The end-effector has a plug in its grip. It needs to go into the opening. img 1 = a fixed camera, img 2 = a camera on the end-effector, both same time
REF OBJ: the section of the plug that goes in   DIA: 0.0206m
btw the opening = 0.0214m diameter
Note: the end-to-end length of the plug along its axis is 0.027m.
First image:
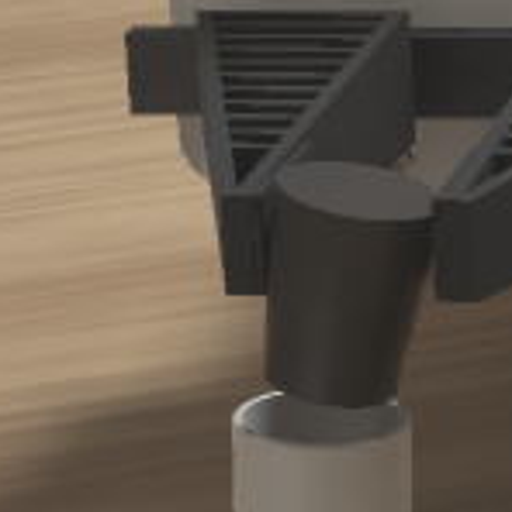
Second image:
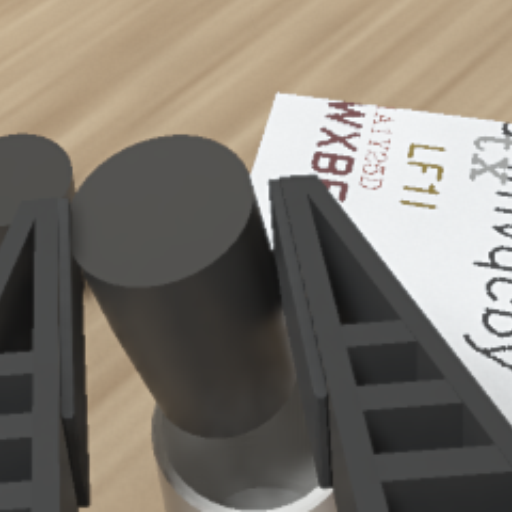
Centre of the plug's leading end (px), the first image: [330, 380]
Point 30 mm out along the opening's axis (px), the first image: [317, 203]
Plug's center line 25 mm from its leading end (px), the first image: [357, 206]
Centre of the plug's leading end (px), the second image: [224, 369]
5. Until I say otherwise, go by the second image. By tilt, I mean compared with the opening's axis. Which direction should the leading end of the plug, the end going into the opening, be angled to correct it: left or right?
left
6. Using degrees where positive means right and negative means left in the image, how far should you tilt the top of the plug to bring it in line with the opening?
9.5°
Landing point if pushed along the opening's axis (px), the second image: [229, 404]
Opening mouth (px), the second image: [249, 425]
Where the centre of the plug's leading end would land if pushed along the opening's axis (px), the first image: [330, 424]
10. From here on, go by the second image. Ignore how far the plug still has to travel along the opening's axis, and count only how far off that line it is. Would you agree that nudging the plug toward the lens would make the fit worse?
No
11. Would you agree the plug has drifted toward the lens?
No
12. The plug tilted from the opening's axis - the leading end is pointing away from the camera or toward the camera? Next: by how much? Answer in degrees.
Toward, 0.8°
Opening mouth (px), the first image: [321, 416]
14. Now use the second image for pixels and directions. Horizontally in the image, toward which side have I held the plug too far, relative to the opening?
The left.
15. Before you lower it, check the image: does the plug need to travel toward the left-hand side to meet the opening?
No
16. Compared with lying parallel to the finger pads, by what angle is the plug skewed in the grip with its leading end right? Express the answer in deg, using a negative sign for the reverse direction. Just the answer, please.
11.6
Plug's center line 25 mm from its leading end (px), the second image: [163, 220]
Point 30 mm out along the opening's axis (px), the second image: [223, 243]
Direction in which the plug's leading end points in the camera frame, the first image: [-0.10, 0.94, 0.31]
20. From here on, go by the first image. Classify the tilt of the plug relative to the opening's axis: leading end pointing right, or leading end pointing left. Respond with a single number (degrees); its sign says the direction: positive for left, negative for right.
9.0
